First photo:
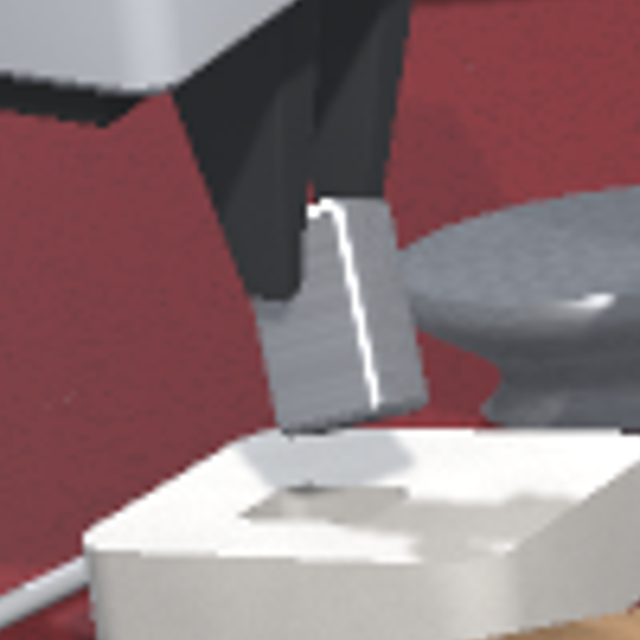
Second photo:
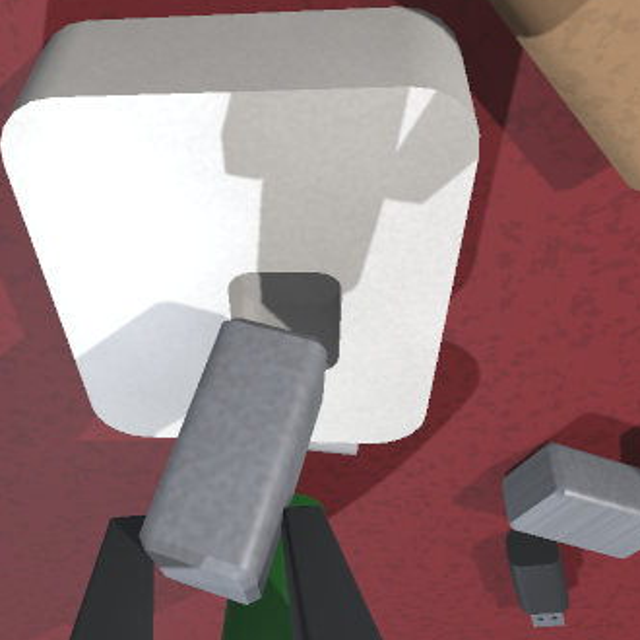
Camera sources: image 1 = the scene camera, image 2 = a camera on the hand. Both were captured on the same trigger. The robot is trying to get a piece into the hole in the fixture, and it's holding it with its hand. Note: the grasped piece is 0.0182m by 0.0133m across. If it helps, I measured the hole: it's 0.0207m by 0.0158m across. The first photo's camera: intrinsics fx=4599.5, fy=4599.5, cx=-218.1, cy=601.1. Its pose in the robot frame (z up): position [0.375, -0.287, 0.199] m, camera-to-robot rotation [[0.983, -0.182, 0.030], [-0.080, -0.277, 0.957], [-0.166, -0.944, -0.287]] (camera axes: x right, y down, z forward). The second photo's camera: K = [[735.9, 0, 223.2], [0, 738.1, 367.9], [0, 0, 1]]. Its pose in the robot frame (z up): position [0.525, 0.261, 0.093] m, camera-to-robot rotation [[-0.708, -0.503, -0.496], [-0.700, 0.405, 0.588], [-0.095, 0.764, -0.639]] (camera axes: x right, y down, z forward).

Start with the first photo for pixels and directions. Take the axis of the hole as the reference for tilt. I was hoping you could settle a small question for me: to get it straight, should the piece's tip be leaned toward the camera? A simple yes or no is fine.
No

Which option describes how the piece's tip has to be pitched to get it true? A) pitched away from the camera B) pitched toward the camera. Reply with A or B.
A

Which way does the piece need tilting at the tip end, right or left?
Left

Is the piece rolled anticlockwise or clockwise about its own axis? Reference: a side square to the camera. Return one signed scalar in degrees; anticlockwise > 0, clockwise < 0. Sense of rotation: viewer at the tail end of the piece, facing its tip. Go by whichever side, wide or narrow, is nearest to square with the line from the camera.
-34

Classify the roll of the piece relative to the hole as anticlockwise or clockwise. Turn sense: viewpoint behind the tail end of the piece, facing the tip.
Clockwise

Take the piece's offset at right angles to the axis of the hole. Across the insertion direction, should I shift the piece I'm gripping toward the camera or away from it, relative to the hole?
I should shift it away from the camera.

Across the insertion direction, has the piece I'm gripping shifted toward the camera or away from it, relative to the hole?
It has shifted toward the camera.

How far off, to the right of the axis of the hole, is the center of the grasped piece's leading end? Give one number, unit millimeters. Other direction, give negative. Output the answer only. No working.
5.5

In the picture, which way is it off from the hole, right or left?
right

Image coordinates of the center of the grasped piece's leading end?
(354,423)

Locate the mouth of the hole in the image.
(324,503)

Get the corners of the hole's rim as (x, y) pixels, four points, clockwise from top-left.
(230,519), (287,484), (418,487), (362,524)

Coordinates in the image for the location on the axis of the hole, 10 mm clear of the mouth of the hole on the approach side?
(315,434)

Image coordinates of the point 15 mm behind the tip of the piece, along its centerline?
(333,315)

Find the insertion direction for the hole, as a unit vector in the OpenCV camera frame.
[0.17, 0.94, 0.29]

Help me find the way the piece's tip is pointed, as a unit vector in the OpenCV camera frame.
[0.19, 0.98, -0.06]

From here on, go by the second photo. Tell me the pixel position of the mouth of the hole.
(285,325)

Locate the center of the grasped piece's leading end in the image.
(277,356)

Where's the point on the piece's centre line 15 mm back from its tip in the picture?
(240,462)

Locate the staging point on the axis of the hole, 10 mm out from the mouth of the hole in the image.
(282,378)

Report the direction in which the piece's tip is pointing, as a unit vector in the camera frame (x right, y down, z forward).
[0.33, -0.86, 0.39]

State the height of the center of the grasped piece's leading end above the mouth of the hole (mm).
11.5

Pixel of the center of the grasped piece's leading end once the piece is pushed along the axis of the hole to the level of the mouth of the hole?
(281,294)

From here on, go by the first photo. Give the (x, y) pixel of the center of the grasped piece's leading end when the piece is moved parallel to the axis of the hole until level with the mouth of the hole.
(365,504)
